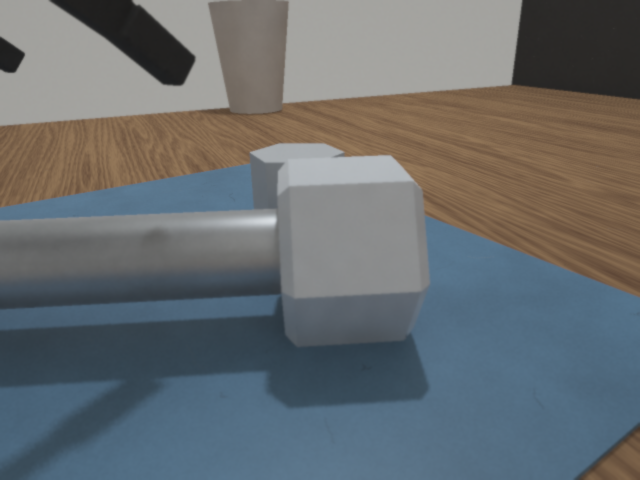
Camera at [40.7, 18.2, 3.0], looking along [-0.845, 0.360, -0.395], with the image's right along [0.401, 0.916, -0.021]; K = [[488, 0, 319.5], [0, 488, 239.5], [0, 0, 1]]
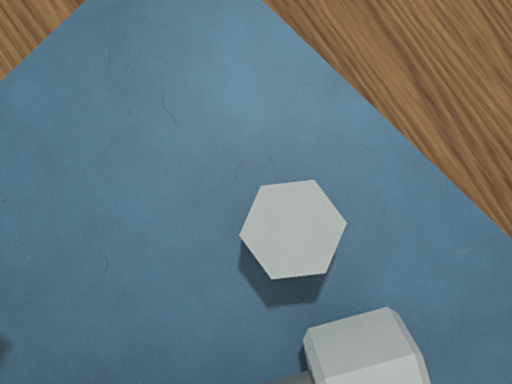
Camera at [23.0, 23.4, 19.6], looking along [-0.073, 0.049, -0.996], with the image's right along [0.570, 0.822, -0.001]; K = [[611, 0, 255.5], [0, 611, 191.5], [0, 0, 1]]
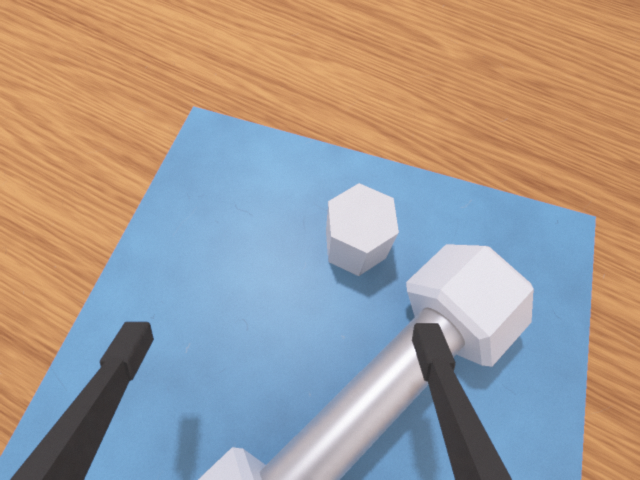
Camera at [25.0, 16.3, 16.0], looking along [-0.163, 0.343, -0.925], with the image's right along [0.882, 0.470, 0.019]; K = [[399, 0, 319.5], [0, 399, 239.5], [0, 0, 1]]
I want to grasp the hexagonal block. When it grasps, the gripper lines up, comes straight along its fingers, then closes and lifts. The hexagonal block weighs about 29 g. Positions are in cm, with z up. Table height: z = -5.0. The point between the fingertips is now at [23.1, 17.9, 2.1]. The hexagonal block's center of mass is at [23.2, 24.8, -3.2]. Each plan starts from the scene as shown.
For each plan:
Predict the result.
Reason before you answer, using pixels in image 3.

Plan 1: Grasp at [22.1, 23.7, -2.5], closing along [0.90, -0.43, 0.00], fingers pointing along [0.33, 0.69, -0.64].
Open fingertips: [281, 172] and [388, 303]
Their height above the table: 2.5 cm
Way in: clear.
The fingers overlap it by 0.8 cm from their tips.
They only catch its edge, so the first finger pushes it aside.
Answer: A finger catches its edge, and pushes it aside.

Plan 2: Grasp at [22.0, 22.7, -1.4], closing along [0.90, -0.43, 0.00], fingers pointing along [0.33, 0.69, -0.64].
Open fingertips: [267, 175] and [381, 318]
Their height above the table: 3.6 cm
Way in: clear.
Between the pads: nothing. They close 0.5 cm short of it.
Answer: The fingers miss it, and close on air.

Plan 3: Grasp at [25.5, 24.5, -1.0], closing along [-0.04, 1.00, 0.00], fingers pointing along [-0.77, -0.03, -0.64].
Open fingertips: [368, 327] and [437, 166]
Their height above the table: 4.0 cm
Way in: clear.
Between the pads: nothing. They close 0.5 cm short of it.
Answer: The fingers miss it, and close on air.

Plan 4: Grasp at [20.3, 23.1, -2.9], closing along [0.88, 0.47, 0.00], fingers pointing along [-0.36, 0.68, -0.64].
Open fingertips: [206, 230] and [380, 232]
Their height above the table: 2.1 cm
Way in: a finger hits the hexagonal block at [386, 240].
Answer: A finger hits the hexagonal block on the way in.

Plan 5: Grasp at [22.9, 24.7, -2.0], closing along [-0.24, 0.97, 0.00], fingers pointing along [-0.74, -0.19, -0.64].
Open fingertips: [334, 306] and [372, 148]
Their height above the table: 3.0 cm
Way in: clear.
The fingers overlap it by 1.4 cm from their tips.
Width at the pads: 3.4 cm
Once gripped, the pads press on it about 5° from head-on.
Weight: about 29 g
Center of mass: [358, 231]
The pads can hold that.
Answer: It's held firmly, and lifts cleanly.

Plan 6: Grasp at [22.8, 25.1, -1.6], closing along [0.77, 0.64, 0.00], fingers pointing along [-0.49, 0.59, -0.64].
Open fingertips: [267, 226] and [442, 195]
Their height above the table: 3.4 cm
Way in: clear.
The fingers overlap it by 0.8 cm from their tips.
Width at the pads: 3.3 cm
Once gripped, the pads press on it about 10° from head-on.
Weight: about 29 g
Center of mass: [358, 231]
The pads can hold that.
Answer: It's held firmly, and lifts cleanly.
